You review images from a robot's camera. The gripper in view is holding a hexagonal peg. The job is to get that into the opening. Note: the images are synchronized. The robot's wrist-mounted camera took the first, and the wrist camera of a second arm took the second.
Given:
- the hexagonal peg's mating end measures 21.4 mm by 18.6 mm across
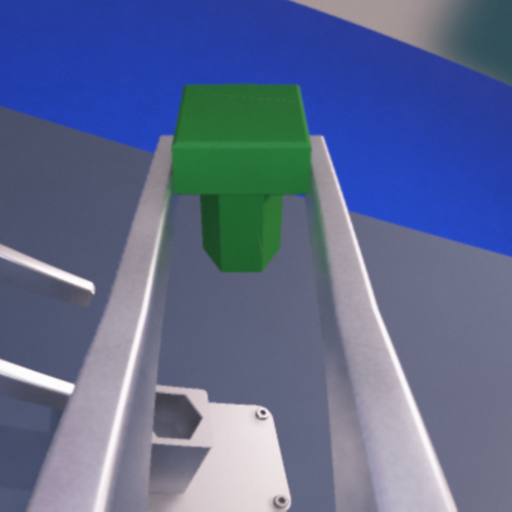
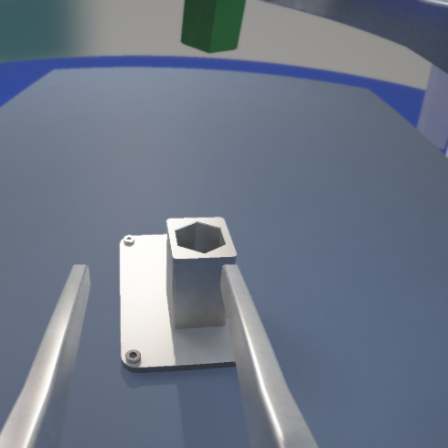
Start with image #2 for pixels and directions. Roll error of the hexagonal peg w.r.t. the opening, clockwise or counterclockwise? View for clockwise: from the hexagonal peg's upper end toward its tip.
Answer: Clockwise

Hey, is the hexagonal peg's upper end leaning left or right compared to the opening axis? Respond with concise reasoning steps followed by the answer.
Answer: Tip at [208, 41]
10 mm back along its center line: [211, 15]
If it were straight, that would be at [209, 13]
The difference has a component of 2.7 px right
At about 3.06 px/mm, that's 2.7 / 3.06 = 0.9 mm
Its upper end leans asin(0.9 / 10) = 5° that way, so its tip points left
So: Right

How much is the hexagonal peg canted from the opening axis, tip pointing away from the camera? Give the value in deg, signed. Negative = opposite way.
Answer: 18
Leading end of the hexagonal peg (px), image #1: [241, 251]
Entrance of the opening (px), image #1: [171, 414]
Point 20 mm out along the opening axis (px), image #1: [185, 384]
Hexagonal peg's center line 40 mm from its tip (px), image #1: [241, 127]
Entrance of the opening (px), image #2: [200, 236]
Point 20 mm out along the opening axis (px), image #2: [203, 195]
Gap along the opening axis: 81.7 mm
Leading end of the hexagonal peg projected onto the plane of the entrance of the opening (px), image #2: [197, 236]
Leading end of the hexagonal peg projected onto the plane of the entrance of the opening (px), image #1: [171, 412]

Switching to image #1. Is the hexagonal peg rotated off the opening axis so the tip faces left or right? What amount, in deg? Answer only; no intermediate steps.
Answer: Right, 17°
